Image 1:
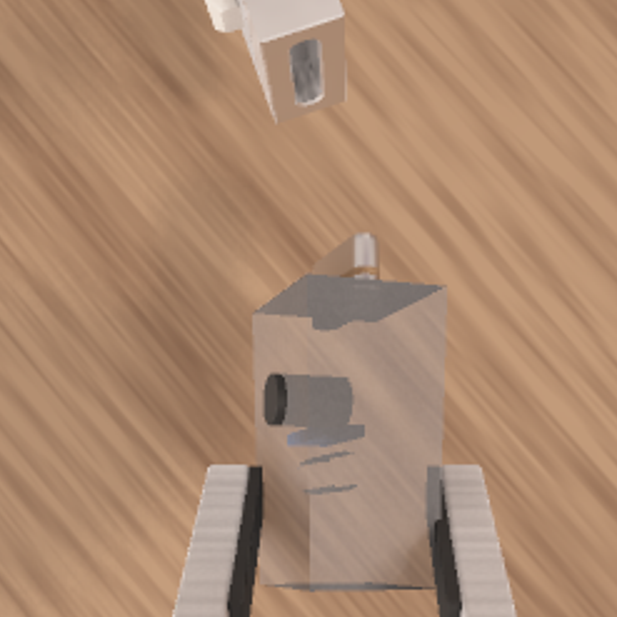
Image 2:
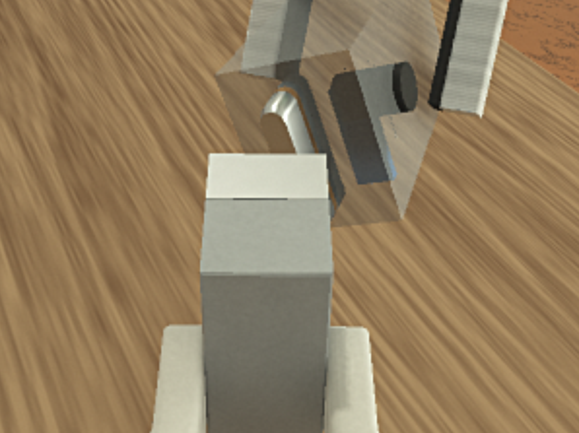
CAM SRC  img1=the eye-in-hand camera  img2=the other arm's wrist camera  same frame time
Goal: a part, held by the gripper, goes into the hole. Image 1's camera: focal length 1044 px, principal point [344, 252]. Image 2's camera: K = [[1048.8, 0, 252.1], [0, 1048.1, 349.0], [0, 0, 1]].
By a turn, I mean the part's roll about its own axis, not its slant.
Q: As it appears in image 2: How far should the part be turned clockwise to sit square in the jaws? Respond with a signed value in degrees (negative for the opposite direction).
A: 20
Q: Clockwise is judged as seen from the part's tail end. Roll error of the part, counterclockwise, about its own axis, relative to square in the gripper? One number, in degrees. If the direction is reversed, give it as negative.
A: -20
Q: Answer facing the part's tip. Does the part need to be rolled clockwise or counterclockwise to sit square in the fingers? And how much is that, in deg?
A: 20° clockwise
